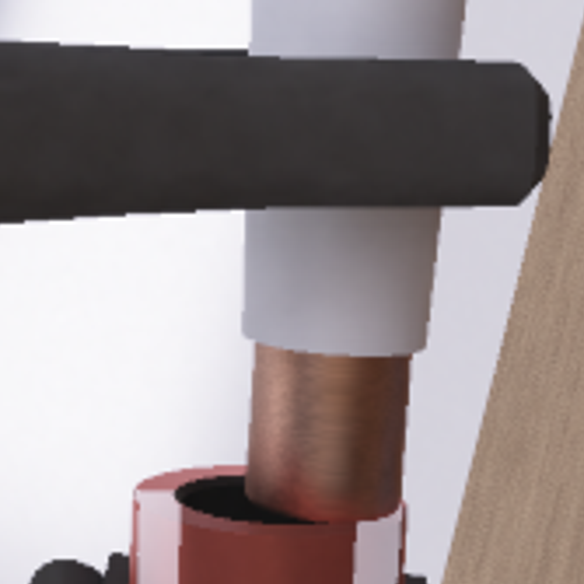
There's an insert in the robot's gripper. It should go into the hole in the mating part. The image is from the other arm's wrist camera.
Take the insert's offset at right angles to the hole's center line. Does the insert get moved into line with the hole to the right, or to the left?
left
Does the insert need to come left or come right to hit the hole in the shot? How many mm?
Left, 4 mm
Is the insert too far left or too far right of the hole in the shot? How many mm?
Right, 4 mm
